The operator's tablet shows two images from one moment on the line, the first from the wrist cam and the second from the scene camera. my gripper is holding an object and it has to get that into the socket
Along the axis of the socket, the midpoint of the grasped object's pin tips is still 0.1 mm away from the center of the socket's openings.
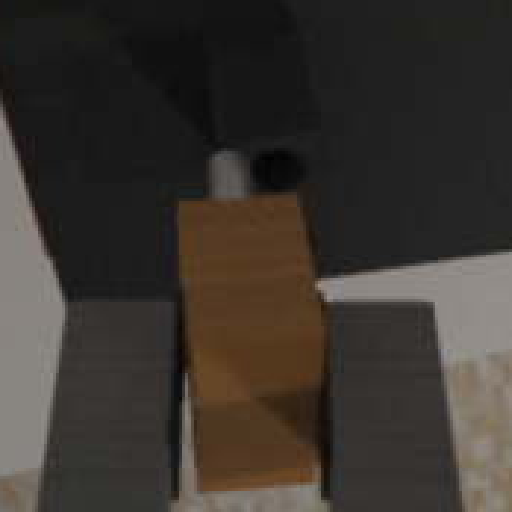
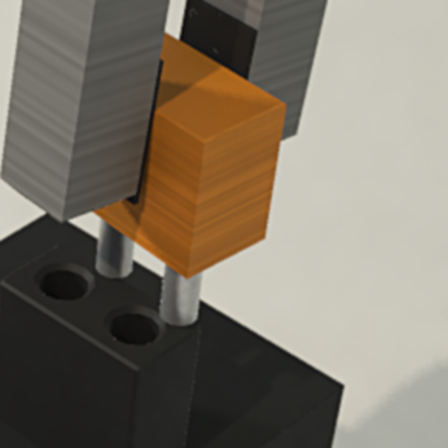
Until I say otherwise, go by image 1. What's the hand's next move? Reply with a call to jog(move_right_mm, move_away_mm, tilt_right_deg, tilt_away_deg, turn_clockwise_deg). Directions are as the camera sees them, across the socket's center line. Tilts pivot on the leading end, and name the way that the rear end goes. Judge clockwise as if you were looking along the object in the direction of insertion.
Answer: jog(6.1, 2.5, 0, 0, -6)
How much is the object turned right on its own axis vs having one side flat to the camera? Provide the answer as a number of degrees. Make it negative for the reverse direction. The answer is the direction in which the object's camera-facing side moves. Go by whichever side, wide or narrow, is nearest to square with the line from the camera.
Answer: 5
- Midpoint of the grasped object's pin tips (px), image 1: (228,203)
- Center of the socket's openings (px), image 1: (279,209)
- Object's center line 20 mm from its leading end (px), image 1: (245,327)
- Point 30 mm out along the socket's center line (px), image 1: (314,404)
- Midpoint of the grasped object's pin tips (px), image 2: (145,290)
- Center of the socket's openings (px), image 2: (99,302)
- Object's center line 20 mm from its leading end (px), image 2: (159,161)
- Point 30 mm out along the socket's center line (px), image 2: (116,103)
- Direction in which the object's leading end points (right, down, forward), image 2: [0.01, 0.77, 0.64]
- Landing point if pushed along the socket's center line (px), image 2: (145,290)
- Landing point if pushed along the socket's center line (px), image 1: (228,202)
